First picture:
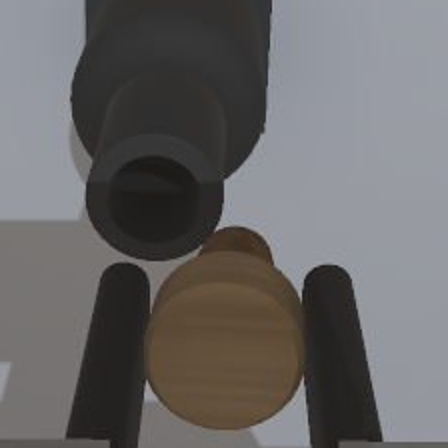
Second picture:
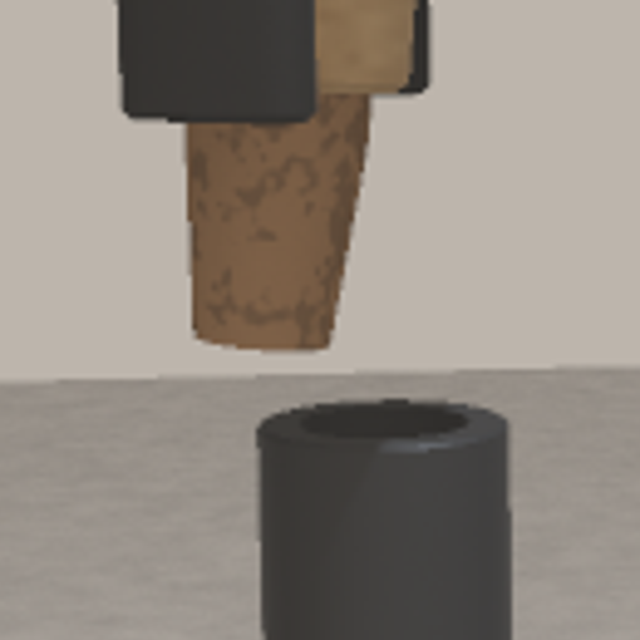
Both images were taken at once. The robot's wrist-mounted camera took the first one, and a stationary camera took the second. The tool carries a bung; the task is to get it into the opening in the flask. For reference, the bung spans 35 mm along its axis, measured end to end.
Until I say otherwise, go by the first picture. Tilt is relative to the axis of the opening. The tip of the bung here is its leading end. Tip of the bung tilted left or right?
Right

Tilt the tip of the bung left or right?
Left

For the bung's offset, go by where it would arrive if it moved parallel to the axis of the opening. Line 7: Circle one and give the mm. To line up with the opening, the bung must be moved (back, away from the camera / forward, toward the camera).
Forward, toward the camera, 5.2 mm

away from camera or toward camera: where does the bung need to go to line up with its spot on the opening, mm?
toward camera, 5.2 mm

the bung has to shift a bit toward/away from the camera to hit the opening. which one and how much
toward, 5.2 mm

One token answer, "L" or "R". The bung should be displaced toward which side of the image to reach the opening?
L

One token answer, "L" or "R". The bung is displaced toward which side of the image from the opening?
R

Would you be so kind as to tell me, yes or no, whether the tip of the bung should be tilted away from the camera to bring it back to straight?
No
